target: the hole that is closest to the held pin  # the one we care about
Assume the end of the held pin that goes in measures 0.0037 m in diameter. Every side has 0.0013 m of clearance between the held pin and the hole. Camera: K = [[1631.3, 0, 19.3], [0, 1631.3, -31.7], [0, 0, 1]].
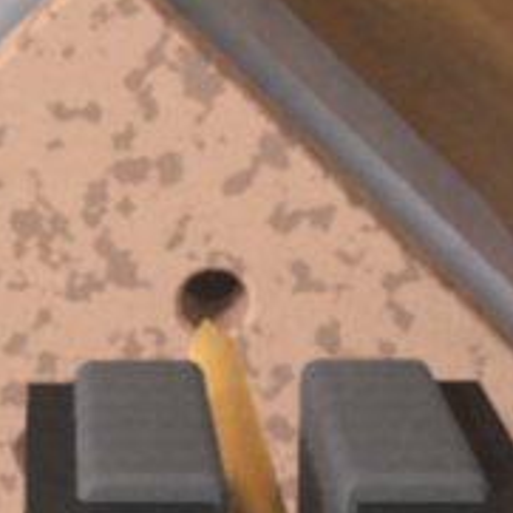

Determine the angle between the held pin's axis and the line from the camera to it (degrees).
25°

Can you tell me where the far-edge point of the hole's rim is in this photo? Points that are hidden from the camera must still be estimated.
[220, 336]

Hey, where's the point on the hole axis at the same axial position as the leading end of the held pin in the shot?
[223, 359]

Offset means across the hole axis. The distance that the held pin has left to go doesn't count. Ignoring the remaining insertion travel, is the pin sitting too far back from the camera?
No.

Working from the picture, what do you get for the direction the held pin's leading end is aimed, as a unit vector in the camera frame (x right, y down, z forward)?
[0.00, -0.20, 0.98]

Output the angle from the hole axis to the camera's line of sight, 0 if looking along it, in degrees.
24°

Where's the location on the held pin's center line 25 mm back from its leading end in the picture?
[248, 477]

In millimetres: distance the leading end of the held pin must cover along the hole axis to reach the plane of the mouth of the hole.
11.2 mm

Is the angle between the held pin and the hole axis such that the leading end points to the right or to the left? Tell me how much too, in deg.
Left, 3°

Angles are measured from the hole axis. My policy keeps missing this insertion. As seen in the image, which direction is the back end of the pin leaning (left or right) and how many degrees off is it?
Right, 3 degrees

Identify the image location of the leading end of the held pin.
[205, 322]

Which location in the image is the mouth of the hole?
[215, 304]

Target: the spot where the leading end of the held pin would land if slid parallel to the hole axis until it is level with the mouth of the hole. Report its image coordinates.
[198, 269]
